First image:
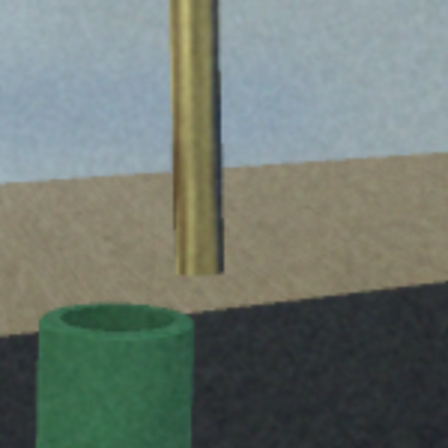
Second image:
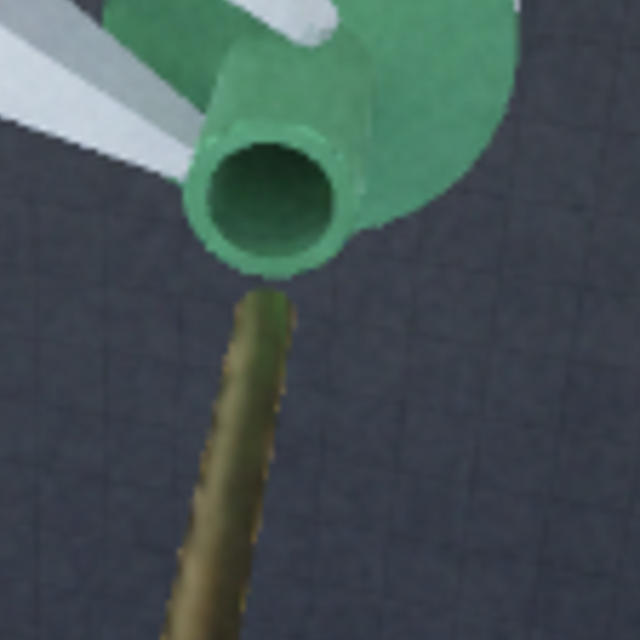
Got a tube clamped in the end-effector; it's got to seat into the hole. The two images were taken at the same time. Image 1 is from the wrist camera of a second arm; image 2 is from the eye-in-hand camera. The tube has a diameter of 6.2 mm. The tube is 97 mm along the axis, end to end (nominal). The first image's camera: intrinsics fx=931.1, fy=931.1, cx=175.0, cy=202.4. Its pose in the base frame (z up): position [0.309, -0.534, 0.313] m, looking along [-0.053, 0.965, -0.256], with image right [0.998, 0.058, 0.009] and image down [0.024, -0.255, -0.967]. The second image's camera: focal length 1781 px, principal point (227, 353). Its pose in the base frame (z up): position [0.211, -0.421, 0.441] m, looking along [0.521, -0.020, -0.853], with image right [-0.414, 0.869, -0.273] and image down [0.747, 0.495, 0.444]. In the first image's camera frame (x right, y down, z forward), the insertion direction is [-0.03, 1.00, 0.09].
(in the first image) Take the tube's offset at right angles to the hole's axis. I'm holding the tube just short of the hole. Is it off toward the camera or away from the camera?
It's off away from the camera.
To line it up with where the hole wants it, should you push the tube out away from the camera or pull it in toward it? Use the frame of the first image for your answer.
Pull in
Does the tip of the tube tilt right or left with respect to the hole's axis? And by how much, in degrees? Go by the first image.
right, 3 deg
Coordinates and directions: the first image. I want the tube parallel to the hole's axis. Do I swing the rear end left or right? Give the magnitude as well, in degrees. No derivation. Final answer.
right, 3 deg
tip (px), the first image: (199, 271)
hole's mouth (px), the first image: (117, 318)
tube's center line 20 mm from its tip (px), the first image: (195, 111)
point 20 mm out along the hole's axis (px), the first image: (121, 153)
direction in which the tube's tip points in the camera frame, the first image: [0.02, 1.00, 0.10]
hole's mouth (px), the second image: (270, 201)
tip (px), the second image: (265, 313)
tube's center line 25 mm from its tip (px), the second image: (241, 435)
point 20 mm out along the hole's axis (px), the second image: (247, 296)
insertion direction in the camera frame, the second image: [0.13, -0.53, 0.84]
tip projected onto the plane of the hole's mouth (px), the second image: (271, 288)
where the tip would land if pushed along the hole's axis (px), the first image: (198, 313)
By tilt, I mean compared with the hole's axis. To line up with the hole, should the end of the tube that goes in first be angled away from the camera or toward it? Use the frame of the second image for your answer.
toward
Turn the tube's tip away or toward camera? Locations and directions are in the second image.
toward
